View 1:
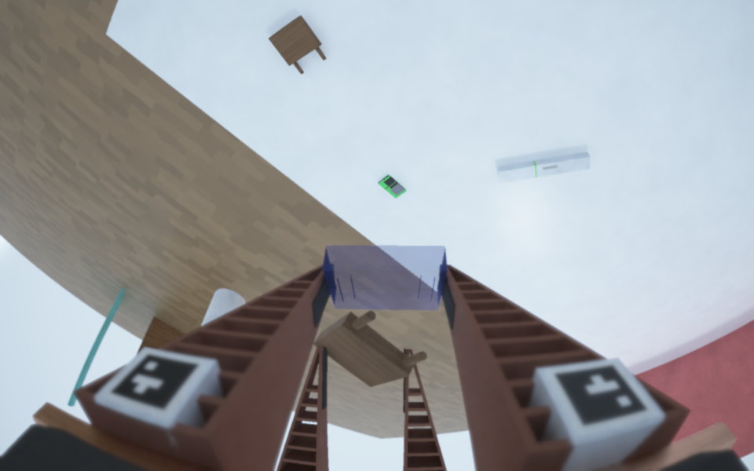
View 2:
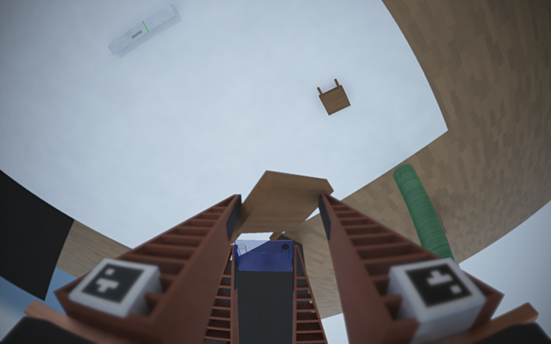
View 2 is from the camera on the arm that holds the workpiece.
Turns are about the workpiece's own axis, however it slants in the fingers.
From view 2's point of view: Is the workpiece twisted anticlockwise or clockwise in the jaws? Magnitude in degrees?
Anticlockwise, 27°
